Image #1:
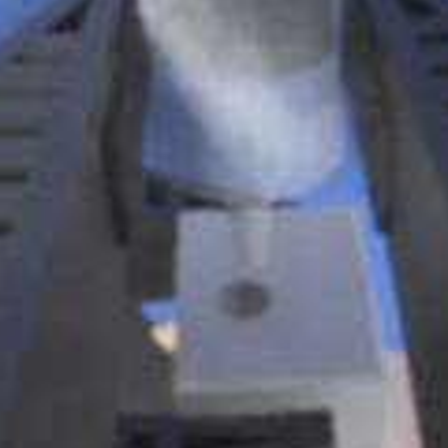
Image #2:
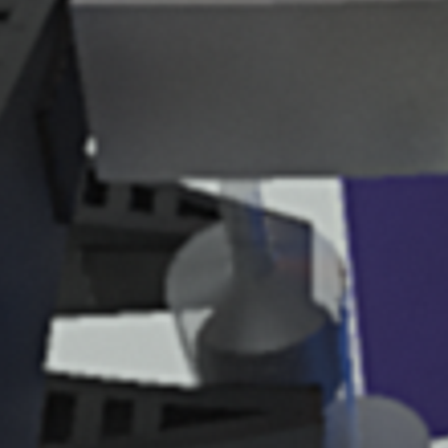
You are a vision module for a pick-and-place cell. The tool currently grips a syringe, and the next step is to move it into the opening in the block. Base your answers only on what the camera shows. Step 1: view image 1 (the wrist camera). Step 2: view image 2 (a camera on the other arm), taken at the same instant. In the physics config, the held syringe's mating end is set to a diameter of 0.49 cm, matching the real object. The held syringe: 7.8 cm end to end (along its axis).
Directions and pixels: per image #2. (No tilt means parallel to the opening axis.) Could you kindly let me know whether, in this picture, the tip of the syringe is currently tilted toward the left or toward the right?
The tip is tilted toward the left.

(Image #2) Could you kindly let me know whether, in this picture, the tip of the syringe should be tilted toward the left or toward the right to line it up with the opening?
The tip should be tilted toward the right.

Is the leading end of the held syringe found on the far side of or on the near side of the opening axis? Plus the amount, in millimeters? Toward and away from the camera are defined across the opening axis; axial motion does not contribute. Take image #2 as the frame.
far side, 1.2 mm

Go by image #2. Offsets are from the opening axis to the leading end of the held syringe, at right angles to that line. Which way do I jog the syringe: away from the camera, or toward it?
toward

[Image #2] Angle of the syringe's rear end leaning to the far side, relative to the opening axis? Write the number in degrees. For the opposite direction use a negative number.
1
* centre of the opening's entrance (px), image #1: (244, 299)
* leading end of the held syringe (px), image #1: (251, 260)
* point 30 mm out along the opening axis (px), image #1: (231, 110)
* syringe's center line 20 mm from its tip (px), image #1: (246, 119)
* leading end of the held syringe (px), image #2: (238, 182)
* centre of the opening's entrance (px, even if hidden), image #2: (254, 124)
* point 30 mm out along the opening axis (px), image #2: (262, 313)
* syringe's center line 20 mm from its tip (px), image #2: (259, 298)
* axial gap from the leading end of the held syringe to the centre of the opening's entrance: 9.1 mm
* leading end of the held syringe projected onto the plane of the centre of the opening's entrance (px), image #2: (234, 116)
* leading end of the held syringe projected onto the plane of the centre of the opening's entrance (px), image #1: (254, 310)
